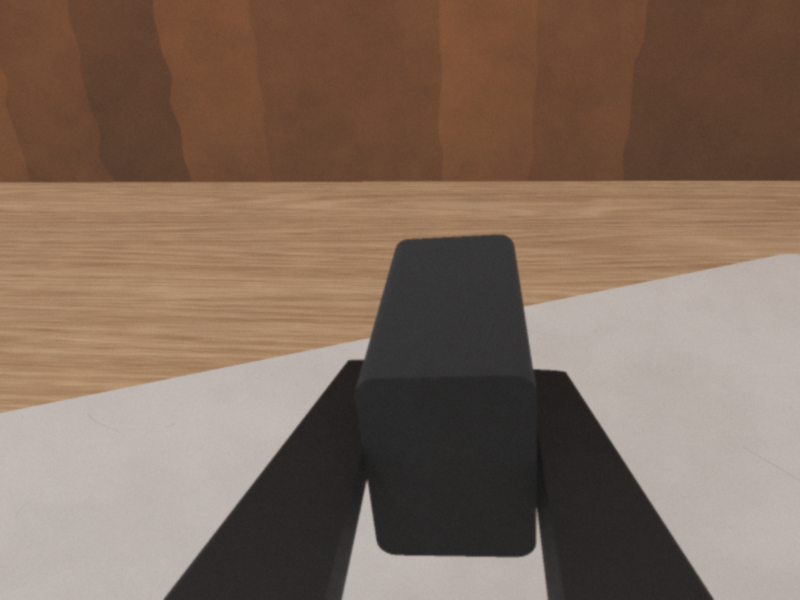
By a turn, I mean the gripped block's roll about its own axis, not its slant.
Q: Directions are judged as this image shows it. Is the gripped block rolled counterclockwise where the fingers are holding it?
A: yes
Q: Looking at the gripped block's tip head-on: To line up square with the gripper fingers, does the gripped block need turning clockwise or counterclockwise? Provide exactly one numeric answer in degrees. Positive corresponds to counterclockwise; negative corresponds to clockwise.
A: 5
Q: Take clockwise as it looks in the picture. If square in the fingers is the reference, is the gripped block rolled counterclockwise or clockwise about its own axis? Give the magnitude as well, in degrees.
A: counterclockwise, 5°
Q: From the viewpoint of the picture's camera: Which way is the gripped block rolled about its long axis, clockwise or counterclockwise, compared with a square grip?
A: counterclockwise
